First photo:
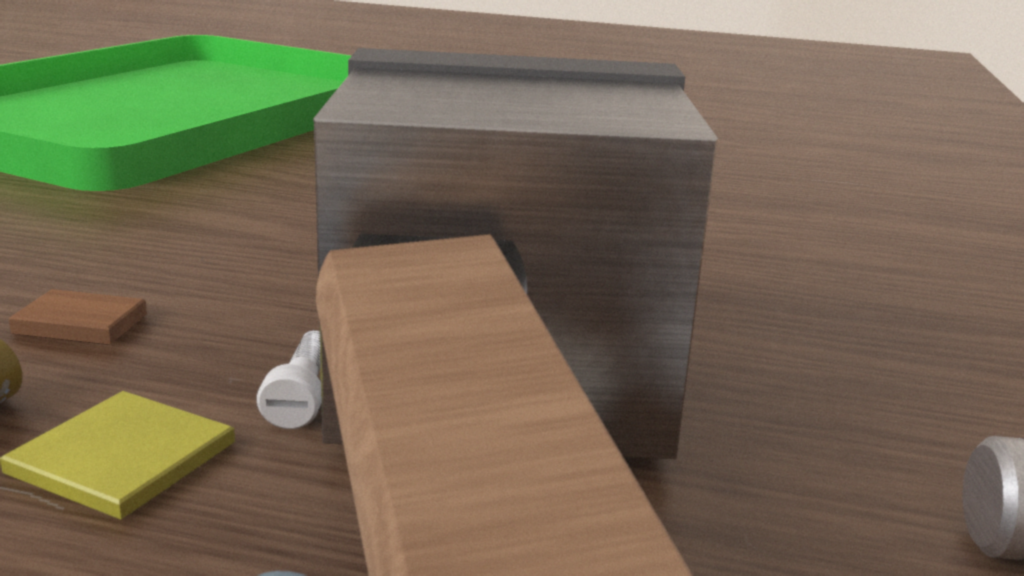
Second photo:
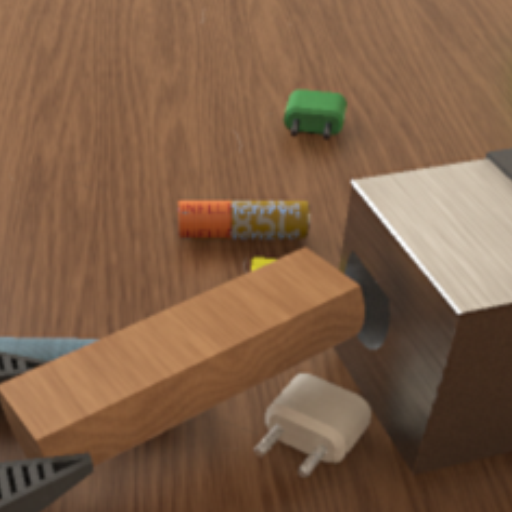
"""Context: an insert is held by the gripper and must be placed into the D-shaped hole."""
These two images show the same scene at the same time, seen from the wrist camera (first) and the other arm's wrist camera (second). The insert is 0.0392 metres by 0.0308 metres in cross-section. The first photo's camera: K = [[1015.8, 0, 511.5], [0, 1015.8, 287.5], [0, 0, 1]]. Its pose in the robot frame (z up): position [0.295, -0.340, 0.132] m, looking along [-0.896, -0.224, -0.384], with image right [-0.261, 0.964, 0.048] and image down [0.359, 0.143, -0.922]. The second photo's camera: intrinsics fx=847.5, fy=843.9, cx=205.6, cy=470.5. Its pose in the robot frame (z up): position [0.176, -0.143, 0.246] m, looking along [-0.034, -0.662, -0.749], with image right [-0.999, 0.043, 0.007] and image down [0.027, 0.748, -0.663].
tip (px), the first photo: (413, 292)
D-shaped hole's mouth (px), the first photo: (435, 286)
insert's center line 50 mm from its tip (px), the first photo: (466, 432)
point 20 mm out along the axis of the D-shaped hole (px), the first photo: (428, 324)
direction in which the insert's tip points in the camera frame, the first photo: [-0.25, -0.45, 0.86]
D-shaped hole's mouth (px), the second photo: (365, 298)
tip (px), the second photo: (331, 290)
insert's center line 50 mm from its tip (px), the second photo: (221, 342)
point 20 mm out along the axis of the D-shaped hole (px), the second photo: (317, 307)
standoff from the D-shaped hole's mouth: 13.5 mm
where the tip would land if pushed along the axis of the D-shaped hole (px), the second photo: (363, 284)
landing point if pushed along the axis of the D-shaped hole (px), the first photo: (419, 268)
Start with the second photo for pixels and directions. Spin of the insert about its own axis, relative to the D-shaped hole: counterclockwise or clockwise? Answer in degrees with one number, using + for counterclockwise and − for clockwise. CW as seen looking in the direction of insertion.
+3
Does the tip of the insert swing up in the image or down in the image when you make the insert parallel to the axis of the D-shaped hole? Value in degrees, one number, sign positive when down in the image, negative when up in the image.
+13
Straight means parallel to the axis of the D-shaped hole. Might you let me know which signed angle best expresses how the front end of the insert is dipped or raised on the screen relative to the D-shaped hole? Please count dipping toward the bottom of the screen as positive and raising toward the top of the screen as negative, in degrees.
-13°
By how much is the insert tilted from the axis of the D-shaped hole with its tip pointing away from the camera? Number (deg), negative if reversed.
+9
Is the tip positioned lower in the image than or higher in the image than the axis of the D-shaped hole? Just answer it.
higher
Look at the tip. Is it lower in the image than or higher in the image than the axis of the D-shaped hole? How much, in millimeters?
higher, 5.4 mm
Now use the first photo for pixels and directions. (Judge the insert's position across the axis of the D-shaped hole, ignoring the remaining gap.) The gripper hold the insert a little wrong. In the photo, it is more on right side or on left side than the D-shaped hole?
Left side
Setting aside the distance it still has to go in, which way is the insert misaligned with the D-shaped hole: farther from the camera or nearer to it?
Nearer
